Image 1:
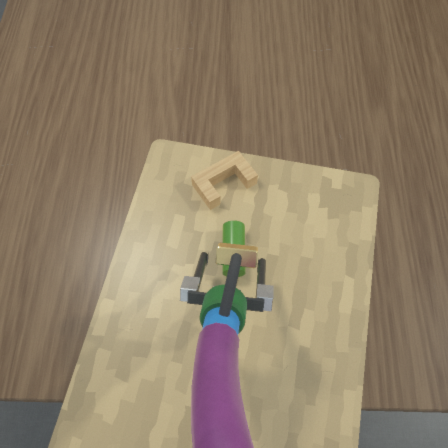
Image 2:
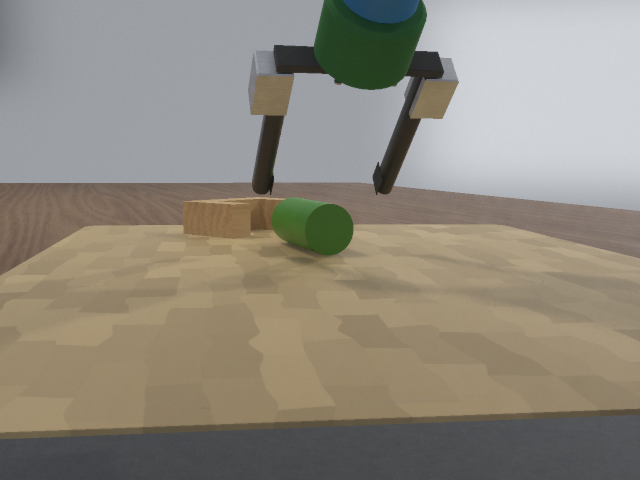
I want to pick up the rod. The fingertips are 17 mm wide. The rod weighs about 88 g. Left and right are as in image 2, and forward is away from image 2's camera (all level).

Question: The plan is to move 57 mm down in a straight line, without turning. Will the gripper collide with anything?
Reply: Yes.
